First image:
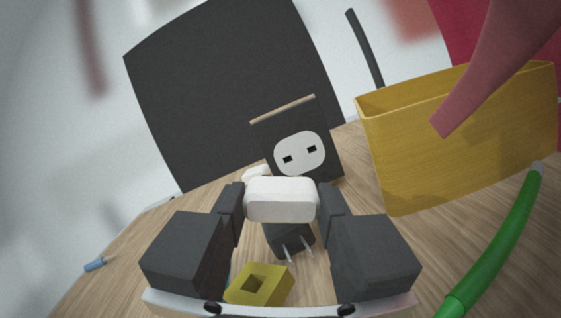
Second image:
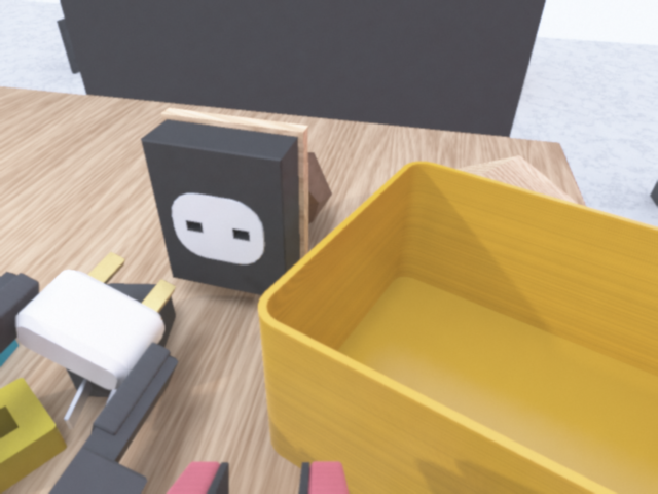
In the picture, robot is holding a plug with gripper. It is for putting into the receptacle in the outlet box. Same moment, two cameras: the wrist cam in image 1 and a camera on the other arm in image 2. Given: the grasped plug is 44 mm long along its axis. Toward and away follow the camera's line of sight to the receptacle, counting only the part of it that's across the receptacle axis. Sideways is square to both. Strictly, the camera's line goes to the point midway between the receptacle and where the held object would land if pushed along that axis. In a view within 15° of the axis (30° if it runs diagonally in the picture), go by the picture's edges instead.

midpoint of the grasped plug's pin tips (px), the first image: [281, 177]
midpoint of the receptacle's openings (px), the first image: [299, 154]
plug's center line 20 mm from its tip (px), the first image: [281, 190]
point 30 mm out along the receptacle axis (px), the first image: [303, 165]
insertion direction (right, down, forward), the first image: [0.00, -0.28, 0.96]
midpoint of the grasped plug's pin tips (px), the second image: [143, 271]
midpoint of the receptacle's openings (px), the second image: [217, 230]
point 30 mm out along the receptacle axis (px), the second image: [184, 274]
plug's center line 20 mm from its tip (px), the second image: [112, 307]
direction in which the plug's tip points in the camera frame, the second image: [0.28, -0.61, 0.75]
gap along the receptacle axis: 31 mm
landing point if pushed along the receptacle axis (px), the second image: [182, 227]
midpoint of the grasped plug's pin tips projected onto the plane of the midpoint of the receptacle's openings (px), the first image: [281, 163]
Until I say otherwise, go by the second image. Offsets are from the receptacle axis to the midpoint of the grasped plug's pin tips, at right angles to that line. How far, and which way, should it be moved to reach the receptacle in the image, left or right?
13 mm right
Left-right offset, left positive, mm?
13 mm
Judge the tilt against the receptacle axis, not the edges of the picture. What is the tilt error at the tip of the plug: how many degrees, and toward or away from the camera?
2.5° toward the camera
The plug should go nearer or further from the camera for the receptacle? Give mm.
Nearer, 12 mm.
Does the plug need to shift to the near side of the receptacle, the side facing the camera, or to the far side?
near
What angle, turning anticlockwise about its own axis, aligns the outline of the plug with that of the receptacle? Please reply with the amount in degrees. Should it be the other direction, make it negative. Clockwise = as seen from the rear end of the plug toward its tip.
24.2
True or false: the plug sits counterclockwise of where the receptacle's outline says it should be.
False.
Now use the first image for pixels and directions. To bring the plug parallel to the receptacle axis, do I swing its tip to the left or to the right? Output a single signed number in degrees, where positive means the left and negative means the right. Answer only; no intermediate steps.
0.8
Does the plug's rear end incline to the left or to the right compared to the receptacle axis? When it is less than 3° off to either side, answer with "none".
none
